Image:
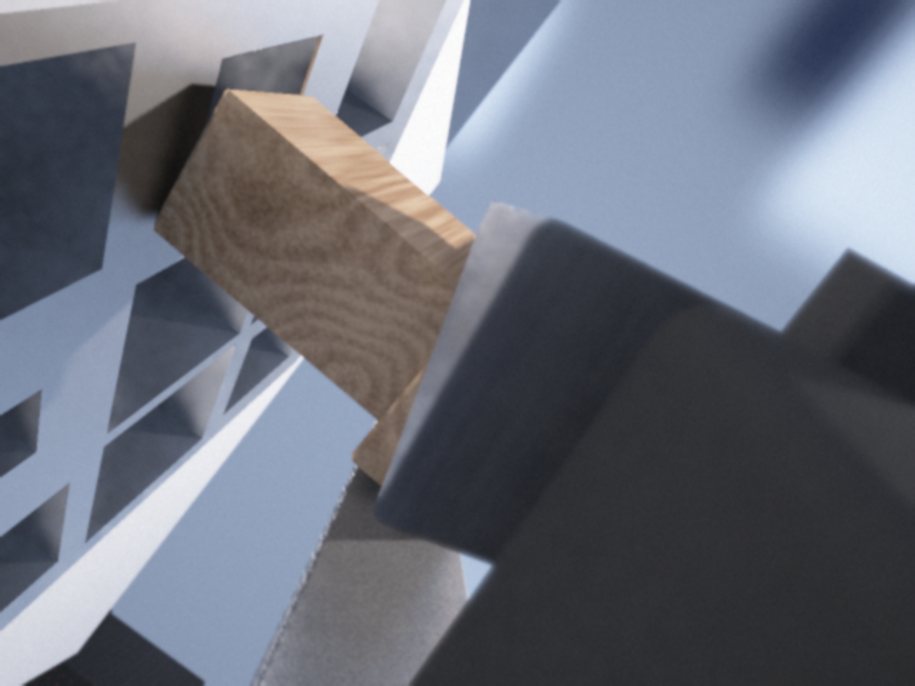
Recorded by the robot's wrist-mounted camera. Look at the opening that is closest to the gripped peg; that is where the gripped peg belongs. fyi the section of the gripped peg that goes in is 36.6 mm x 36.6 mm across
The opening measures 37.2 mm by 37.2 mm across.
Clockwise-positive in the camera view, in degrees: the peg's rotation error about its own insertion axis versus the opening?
14.7°
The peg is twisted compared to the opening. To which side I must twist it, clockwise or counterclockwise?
Counterclockwise
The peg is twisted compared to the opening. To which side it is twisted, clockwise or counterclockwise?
Clockwise
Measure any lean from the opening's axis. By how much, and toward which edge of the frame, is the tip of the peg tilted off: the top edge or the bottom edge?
5.3° toward the top edge
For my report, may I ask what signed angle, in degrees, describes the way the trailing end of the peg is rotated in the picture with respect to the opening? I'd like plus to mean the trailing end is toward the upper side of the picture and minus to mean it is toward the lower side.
-5.3°
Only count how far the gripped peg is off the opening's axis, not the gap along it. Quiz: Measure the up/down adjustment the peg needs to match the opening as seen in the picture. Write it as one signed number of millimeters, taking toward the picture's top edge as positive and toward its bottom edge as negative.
+10.4 mm
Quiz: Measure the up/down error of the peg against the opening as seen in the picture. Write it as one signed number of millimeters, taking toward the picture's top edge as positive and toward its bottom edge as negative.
-10.4 mm
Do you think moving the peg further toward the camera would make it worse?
Yes
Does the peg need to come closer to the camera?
No.
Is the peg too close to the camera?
Yes.
